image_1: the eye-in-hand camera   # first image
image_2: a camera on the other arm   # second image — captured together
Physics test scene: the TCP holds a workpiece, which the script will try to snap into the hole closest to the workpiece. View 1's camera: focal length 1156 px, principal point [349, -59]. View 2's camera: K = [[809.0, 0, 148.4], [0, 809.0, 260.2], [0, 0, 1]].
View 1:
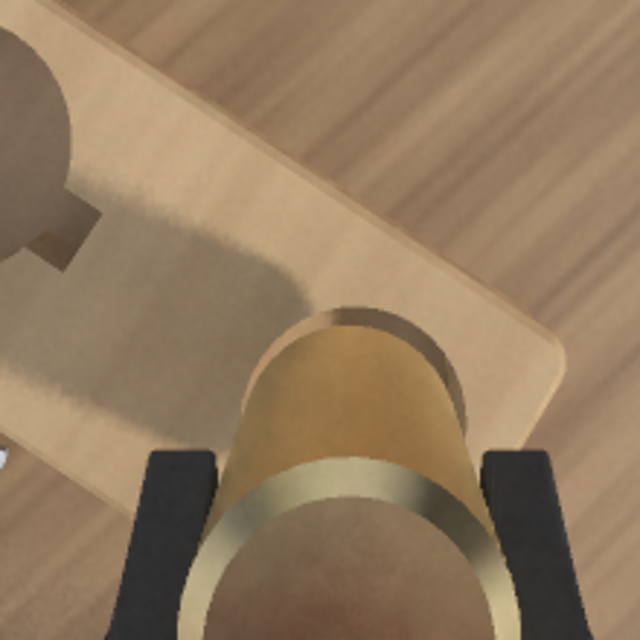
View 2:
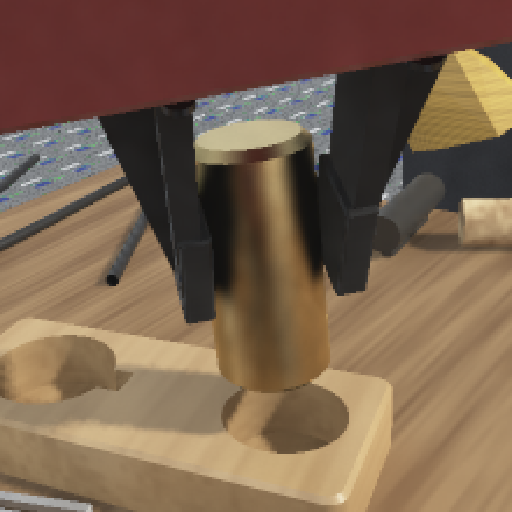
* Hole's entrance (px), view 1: [354, 423]
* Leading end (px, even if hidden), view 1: [349, 432]
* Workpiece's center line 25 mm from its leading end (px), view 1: [349, 510]
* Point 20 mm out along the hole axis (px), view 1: [366, 479]
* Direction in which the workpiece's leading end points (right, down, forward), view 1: [0.00, 0.13, 0.99]
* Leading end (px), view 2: [274, 367]
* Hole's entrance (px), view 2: [284, 414]
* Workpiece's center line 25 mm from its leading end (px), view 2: [262, 263]
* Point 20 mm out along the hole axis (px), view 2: [281, 335]
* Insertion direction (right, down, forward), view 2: [0.09, 0.91, 0.40]
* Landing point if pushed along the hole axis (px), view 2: [276, 409]
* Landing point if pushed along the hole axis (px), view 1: [343, 405]

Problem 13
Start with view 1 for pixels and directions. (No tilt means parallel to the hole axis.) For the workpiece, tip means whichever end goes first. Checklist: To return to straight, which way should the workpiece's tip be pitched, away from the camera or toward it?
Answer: The tip should be pitched 2° toward the camera.

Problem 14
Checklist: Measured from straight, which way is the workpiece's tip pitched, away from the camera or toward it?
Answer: The tip is pitched 2° away from the camera.

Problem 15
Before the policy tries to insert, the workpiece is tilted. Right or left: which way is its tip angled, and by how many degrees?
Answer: Right, 3 degrees

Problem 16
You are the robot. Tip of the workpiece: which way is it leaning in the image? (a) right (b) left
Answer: a

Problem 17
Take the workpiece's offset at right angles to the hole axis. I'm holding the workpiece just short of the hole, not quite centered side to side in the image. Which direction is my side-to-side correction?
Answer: Rightward.

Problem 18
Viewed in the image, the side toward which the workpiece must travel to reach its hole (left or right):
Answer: Right

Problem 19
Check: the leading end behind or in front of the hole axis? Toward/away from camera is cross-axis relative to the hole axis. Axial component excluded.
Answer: In front

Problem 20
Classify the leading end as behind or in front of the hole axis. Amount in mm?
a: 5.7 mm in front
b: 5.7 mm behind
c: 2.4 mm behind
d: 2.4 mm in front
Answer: d

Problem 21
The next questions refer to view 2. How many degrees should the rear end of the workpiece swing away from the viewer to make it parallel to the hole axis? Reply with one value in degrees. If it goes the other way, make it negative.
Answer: 0
